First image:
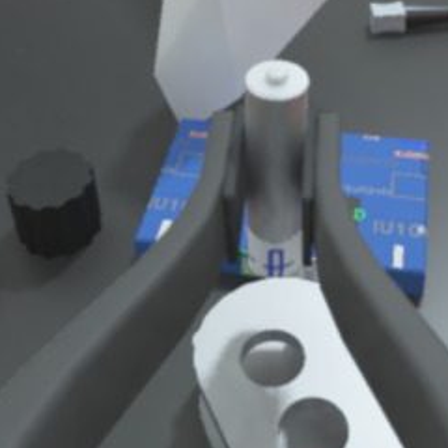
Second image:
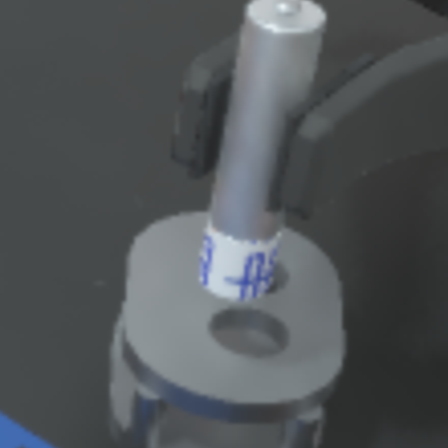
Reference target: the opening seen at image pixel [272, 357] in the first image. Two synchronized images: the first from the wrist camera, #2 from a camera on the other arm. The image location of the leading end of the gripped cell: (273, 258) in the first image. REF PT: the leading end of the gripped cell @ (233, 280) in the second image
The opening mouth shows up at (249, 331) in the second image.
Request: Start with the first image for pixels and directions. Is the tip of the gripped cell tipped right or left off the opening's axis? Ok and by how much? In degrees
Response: Left, 1.8°
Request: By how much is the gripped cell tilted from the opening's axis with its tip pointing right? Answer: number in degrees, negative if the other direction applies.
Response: -1.8
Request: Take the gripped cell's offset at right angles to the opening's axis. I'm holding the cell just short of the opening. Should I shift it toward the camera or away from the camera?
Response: I should shift it toward the camera.
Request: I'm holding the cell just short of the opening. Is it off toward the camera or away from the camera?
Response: It's off away from the camera.
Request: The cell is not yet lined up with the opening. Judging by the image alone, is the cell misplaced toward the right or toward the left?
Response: Toward the right
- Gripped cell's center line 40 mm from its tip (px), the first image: (276, 97)
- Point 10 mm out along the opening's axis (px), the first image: (271, 324)
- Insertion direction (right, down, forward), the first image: [0.02, 0.83, 0.56]
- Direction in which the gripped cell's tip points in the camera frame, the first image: [-0.01, 0.83, 0.56]
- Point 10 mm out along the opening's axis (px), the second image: (261, 280)
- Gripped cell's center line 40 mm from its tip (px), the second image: (280, 37)
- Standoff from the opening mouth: 15.9 mm
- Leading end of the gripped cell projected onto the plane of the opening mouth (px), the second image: (214, 363)
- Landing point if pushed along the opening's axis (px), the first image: (275, 310)
